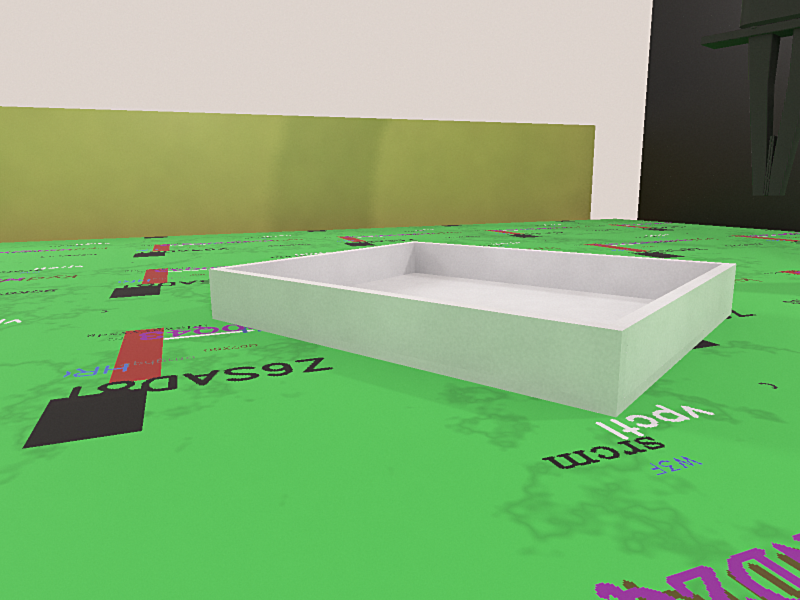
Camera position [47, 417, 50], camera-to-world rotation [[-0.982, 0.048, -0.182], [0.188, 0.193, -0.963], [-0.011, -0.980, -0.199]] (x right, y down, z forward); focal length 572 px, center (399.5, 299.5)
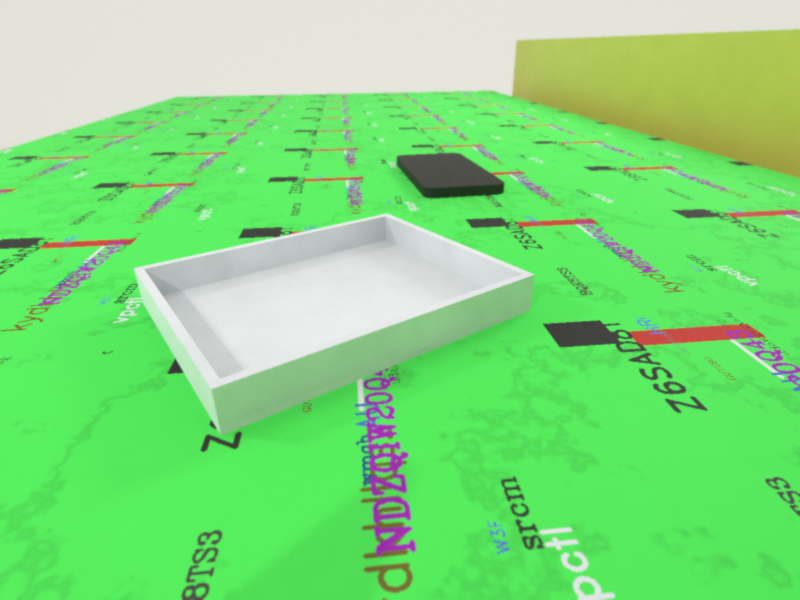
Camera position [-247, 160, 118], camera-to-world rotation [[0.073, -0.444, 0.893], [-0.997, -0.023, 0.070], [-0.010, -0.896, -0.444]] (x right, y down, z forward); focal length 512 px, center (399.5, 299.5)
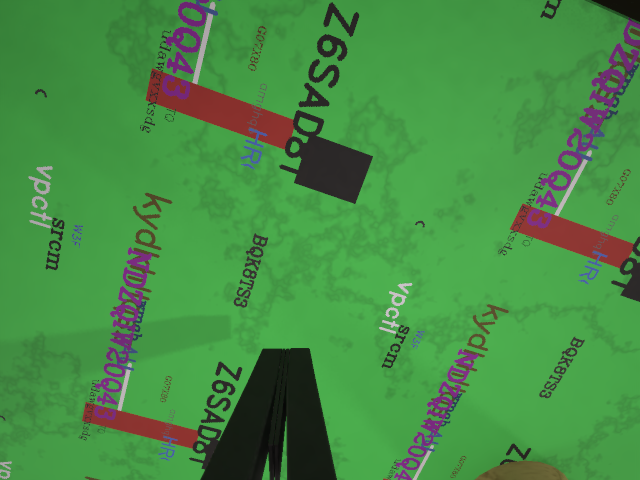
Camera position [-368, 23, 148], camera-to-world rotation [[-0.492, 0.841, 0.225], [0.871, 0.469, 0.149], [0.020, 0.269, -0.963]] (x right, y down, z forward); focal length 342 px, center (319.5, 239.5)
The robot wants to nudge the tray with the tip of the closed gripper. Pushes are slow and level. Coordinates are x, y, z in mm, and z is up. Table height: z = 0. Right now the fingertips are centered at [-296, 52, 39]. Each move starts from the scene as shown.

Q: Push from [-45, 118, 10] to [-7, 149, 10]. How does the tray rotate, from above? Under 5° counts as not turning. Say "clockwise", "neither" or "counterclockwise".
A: counterclockwise

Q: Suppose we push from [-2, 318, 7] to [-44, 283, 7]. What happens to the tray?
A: It slides, and turns counterclockwise by about 20° (seen from above).
